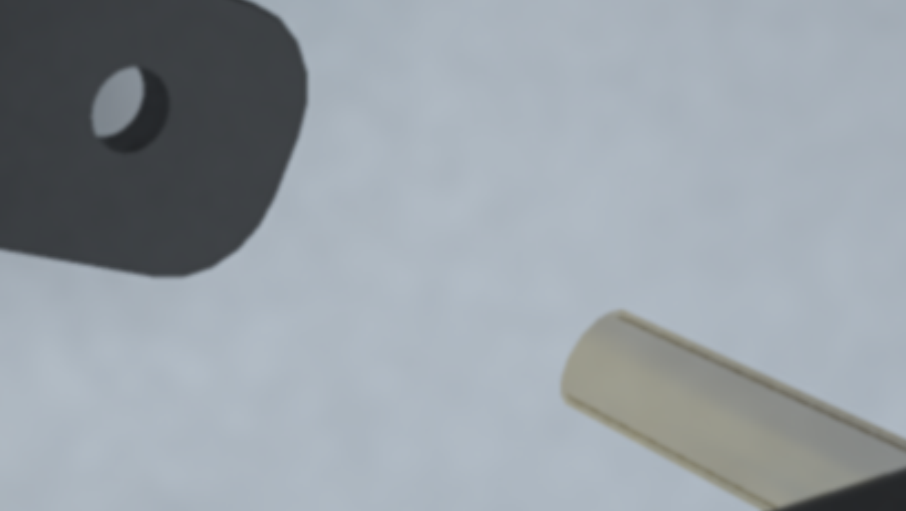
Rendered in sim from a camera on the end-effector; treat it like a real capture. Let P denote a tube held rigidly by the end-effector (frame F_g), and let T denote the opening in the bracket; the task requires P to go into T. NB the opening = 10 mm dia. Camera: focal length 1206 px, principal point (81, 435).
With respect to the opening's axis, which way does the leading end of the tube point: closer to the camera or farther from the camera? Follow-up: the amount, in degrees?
closer, 7.4°
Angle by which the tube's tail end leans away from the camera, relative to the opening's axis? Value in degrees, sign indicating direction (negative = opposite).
7.4
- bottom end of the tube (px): (597, 359)
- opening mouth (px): (131, 111)
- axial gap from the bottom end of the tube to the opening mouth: 69.7 mm
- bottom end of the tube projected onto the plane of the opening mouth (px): (146, 96)
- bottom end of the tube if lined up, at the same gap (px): (572, 382)
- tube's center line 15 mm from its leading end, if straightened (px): (781, 466)
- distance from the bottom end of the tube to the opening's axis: 2.4 mm
